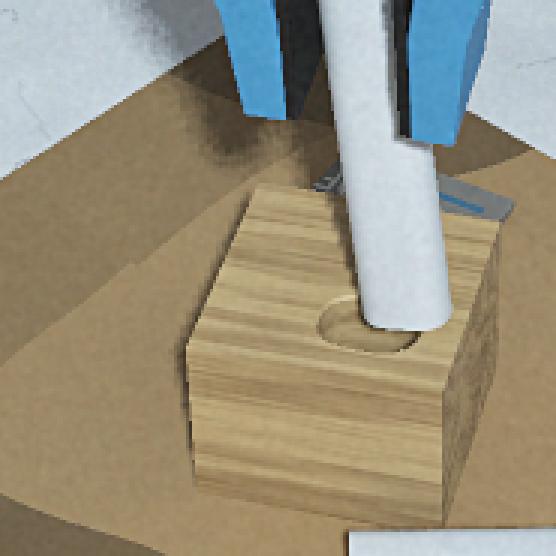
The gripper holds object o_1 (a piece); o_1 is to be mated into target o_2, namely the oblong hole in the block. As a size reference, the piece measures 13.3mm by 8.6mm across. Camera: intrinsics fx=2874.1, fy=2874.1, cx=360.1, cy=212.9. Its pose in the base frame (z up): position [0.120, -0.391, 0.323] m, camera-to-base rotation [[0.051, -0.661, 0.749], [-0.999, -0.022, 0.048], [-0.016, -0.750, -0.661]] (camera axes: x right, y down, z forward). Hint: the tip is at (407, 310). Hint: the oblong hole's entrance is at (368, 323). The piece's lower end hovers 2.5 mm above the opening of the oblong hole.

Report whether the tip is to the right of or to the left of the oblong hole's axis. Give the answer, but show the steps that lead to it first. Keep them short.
Tip at (407, 310), oblong hole at (368, 323)
Gap along the axis ≈ 2.5 mm
Pushed straight in, it lands at (407, 322)
Its miss has a component of 39.0 px right
Scale that way ≈ 6.8 px/mm
Offset = 39.0 / 6.8 = 5.7 mm
Answer: Right
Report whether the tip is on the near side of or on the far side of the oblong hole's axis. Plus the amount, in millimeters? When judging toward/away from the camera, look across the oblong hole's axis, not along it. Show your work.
Tip at (407, 310), oblong hole at (368, 323)
Gap along the axis ≈ 2.5 mm
Pushed straight in, it lands at (407, 322)
Its miss has a component of 0.2 px to the far side
Scale that way ≈ 4.69 px/mm
Offset = 0.2 / 4.69 = 0.0 mm
Answer: 0.0 mm
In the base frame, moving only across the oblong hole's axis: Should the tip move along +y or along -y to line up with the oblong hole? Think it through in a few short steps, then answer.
Move right ≈ -5.7 mm, along [0.05, -1.00, 0.00]
Move to the far side ≈ 0.0 mm, along [1.00, 0.05, 0.00]
y: -5.7 × -1.0 + 0.0 × 0.05 = 5.7 mm
Answer: +y
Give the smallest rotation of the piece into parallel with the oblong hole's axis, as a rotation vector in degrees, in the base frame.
[6, -4, 0]
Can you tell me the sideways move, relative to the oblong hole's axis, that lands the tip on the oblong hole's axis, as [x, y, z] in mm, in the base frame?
[-0.3, 5.7, 0.0]
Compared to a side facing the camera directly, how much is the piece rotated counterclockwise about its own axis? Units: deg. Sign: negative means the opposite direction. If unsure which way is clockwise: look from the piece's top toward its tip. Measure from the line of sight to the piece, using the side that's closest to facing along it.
-19
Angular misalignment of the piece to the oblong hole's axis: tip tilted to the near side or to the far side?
Near side
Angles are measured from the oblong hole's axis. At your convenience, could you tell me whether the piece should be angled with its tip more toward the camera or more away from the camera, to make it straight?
Away
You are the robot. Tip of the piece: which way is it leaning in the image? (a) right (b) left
a
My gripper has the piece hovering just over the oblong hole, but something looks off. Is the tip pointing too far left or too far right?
Too far right.
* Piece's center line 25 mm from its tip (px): (388, 174)
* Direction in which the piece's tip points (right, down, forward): [0.11, 0.79, 0.60]
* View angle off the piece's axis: 51°
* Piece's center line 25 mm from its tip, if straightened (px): (406, 181)
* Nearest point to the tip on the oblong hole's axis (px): (368, 311)
